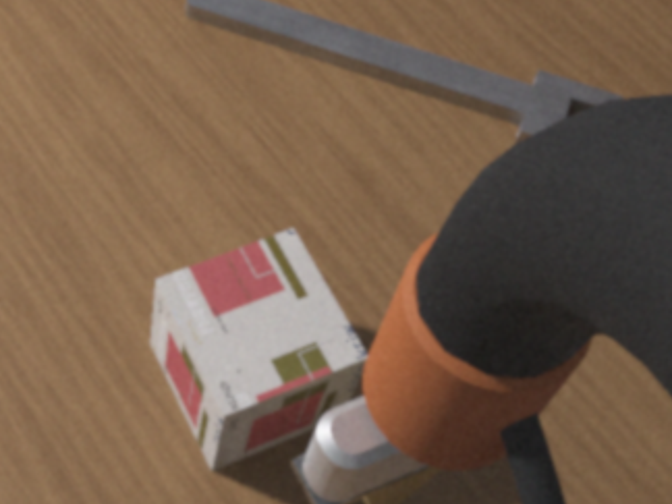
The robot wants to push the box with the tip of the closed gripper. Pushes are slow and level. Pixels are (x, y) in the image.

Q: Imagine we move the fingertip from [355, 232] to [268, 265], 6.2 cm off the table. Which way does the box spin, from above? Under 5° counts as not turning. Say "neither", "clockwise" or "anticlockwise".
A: anticlockwise

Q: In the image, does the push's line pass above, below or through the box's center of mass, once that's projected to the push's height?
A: Above it

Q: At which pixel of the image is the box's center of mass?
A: [252, 350]

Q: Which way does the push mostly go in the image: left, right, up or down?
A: left
